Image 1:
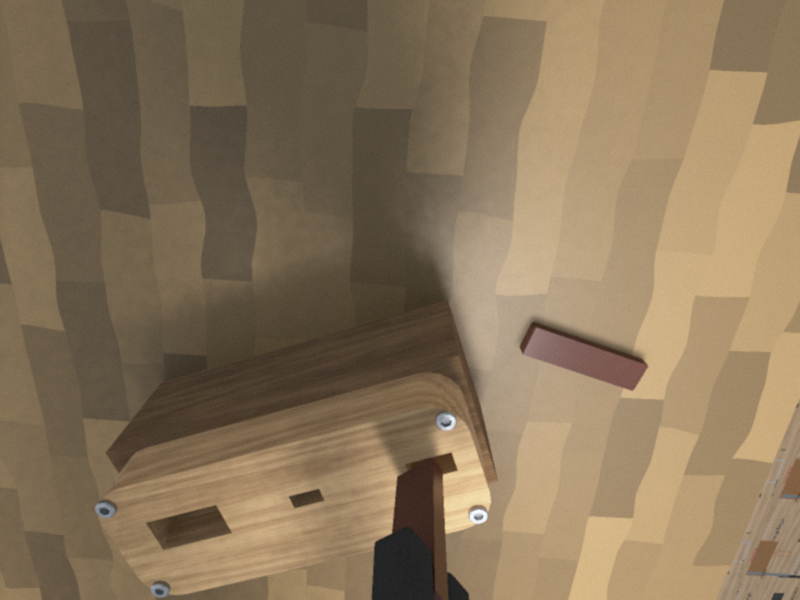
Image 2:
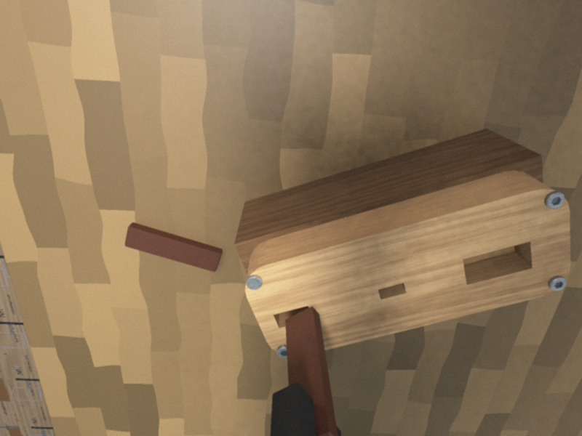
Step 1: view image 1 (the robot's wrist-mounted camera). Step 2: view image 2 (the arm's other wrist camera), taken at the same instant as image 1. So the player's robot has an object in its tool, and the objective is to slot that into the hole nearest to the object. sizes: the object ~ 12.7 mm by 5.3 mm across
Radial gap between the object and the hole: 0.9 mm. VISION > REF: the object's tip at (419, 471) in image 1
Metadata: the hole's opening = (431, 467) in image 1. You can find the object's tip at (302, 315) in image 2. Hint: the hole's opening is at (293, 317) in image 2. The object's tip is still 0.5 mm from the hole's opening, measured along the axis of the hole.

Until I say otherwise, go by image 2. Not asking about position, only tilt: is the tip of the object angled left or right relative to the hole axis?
Left

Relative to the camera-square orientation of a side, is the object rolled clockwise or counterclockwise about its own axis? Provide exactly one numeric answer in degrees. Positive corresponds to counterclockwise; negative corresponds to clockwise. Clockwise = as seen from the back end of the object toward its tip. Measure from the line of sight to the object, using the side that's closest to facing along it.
28

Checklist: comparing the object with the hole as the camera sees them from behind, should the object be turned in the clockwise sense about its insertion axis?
Yes

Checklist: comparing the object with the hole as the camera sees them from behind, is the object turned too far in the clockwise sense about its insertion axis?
No

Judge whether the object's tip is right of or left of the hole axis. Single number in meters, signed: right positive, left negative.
0.0036

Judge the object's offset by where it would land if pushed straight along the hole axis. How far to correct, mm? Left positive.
3.6 mm

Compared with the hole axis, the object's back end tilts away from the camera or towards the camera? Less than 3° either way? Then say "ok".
Away

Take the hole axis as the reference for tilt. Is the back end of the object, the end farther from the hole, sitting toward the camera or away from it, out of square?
Away from it

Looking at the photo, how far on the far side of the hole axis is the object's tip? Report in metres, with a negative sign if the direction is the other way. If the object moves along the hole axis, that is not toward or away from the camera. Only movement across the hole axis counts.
-0.0011

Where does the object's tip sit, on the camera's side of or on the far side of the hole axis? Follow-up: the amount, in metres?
0.0011 m to the camera's side
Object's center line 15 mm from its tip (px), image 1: (419, 503)
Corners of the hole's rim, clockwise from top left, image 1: (405, 464), (451, 452), (458, 470), (412, 482)
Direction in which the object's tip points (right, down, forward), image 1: [0.05, -0.28, 0.96]
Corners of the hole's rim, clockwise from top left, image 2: (273, 314), (307, 305), (313, 319), (278, 328)
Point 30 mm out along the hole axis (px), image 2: (294, 376)
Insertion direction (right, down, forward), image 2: [-0.01, -0.43, 0.90]
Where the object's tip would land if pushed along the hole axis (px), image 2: (302, 314)
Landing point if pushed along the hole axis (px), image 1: (419, 470)
